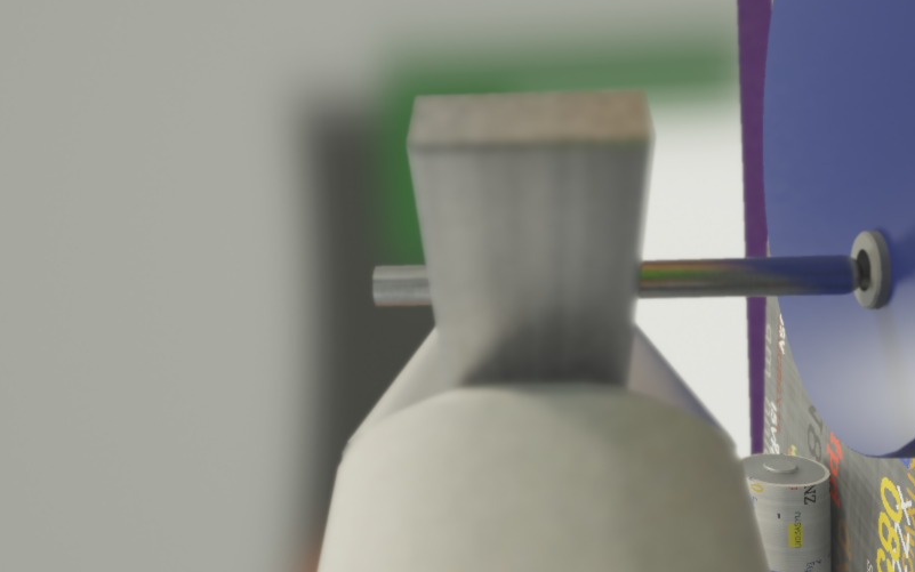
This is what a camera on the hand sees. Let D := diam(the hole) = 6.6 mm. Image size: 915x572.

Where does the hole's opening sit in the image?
[863, 270]
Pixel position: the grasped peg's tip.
[861, 274]
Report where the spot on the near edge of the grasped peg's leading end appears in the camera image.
[865, 274]
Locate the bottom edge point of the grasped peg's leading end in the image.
[862, 283]
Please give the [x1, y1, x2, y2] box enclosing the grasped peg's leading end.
[857, 265, 865, 283]
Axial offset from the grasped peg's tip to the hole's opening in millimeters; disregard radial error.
0 mm
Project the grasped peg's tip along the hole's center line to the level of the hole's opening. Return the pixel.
[863, 274]
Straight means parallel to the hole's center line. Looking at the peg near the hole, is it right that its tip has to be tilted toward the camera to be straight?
Yes
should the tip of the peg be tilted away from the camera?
no
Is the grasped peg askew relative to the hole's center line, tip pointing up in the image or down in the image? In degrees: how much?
0°
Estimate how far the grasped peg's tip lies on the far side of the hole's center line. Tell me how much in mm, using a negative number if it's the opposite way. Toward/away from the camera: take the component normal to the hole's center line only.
0
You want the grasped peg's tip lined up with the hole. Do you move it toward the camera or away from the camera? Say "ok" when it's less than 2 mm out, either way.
ok
